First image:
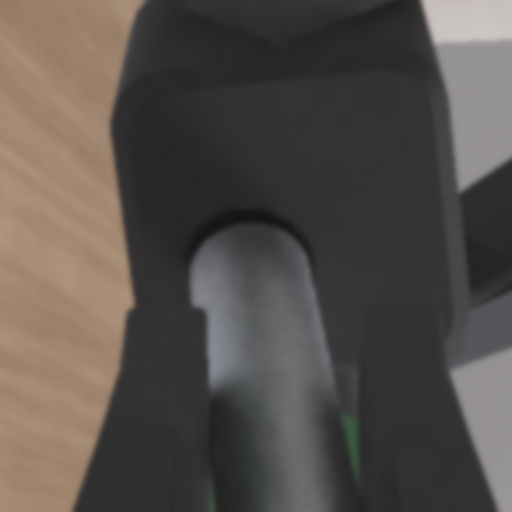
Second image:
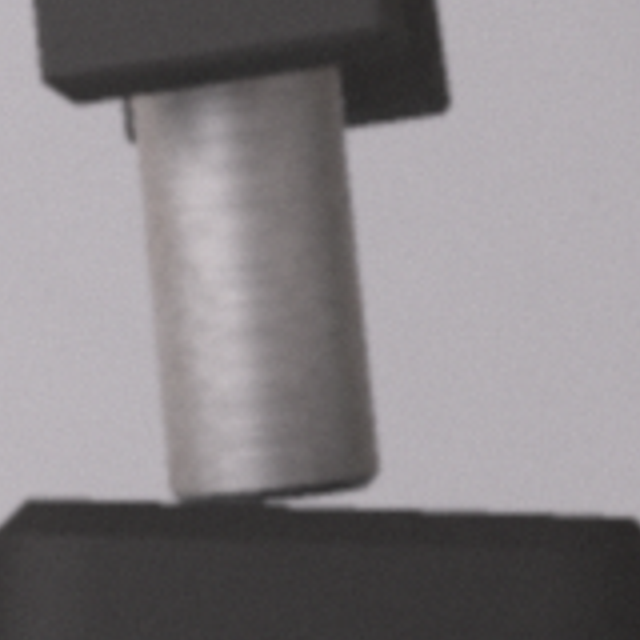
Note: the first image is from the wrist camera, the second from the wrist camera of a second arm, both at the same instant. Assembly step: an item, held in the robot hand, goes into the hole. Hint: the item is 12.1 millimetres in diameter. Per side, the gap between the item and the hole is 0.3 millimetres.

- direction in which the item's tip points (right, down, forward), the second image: [0.10, 0.98, -0.18]
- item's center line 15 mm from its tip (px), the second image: (249, 231)
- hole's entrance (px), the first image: (247, 269)
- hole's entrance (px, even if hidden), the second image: (273, 512)
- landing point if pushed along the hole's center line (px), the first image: (248, 267)
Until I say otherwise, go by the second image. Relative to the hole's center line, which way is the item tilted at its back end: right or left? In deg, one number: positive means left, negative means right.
7
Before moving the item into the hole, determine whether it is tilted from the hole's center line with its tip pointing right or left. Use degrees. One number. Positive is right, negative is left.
7
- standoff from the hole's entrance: 0.9 mm
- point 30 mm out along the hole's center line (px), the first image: (244, 428)
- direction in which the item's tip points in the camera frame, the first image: [-0.08, -0.30, 0.95]
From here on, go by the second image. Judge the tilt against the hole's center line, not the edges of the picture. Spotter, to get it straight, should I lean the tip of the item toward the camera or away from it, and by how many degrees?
Toward the camera, 5°
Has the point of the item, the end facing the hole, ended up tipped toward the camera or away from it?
Away from it
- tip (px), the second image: (276, 496)
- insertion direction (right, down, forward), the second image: [-0.03, 0.97, -0.25]
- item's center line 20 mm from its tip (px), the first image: (269, 393)
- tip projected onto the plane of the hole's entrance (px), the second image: (276, 512)
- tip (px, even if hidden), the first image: (248, 271)
